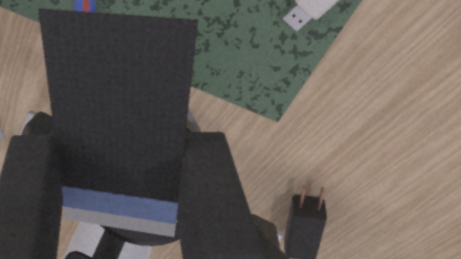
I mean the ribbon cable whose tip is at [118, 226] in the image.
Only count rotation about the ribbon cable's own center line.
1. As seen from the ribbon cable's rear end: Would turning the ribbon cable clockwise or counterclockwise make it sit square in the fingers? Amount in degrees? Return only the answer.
Counterclockwise, 13°
